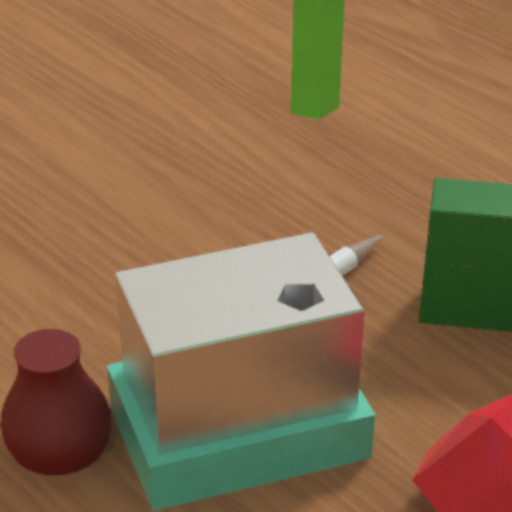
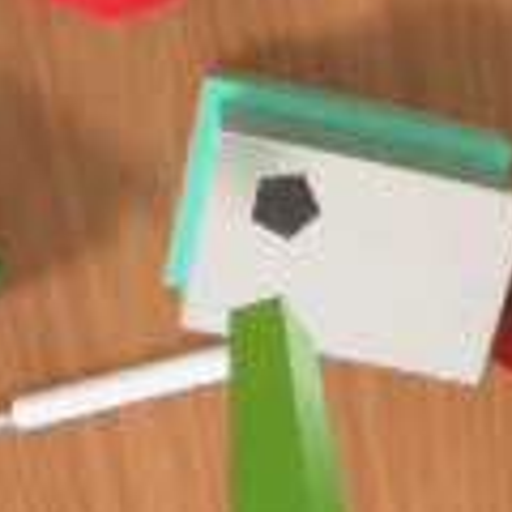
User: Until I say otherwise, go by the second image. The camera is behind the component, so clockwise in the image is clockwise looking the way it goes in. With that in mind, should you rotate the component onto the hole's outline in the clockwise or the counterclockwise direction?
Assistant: Rotate it in the clockwise direction.
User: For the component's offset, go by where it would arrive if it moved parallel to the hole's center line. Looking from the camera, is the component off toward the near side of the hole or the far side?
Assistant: Far side
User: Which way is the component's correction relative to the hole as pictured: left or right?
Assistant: Right
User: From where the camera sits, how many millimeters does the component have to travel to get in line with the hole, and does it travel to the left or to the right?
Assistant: 7.4 mm, to the right
